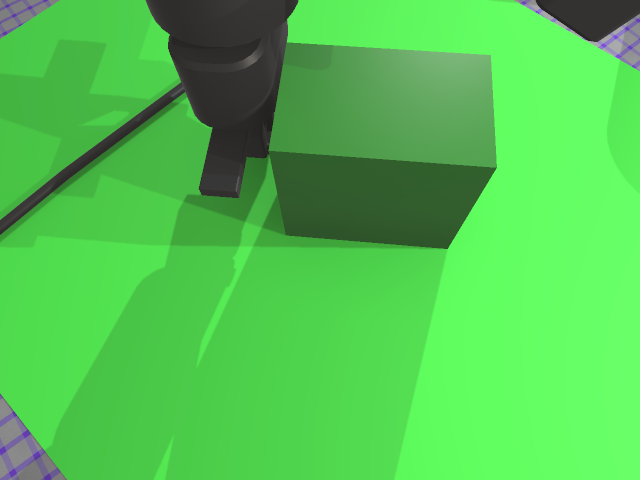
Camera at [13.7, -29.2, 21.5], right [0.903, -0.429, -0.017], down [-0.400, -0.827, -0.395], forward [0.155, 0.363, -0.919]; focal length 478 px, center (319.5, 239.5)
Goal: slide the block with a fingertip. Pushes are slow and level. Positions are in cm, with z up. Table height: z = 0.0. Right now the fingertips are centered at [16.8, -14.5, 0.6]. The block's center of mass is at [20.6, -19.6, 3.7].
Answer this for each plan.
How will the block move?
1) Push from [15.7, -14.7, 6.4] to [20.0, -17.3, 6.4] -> It slides, and turns clockwise by about 5° (seen from above).
